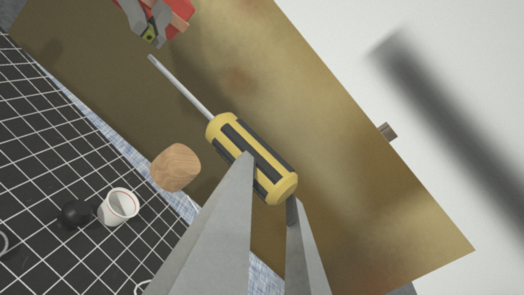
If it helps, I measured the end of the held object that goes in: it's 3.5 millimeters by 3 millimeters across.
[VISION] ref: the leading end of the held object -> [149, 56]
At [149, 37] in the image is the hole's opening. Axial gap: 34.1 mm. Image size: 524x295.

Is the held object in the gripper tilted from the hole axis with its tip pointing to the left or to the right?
Left

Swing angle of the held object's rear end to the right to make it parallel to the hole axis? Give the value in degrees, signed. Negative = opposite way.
-23

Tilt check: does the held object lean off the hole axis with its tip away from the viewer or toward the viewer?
Toward

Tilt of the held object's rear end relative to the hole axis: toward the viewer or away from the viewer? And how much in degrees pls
Away, 13 deg

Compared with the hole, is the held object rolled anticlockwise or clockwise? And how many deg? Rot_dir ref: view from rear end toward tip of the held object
Unclear from this view: somewhere between 36 deg clockwise and 14 deg anticlockwise. I'd look again from closer, or from another side.

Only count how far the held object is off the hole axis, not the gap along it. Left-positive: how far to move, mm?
-2.5 mm
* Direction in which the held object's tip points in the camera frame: [-0.67, -0.64, 0.37]
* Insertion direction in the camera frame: [-0.35, -0.64, 0.69]
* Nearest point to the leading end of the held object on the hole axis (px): [154, 58]
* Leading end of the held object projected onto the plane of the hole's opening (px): [145, 35]
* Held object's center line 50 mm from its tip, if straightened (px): [157, 95]
